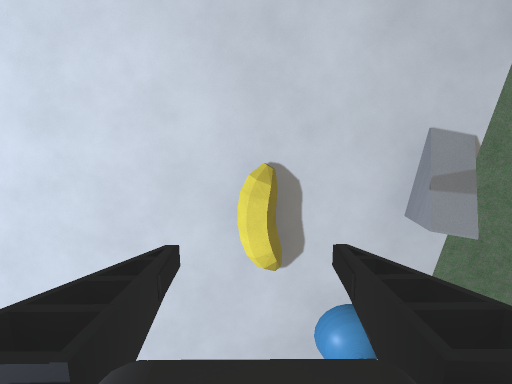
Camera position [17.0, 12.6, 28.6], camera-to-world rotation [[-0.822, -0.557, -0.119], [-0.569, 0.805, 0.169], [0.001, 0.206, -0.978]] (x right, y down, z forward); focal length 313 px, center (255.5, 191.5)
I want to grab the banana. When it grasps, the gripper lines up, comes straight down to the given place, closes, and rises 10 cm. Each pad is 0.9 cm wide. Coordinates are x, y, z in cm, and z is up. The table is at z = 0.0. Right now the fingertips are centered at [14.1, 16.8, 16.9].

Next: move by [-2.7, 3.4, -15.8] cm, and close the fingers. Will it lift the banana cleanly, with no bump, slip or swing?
Yes.
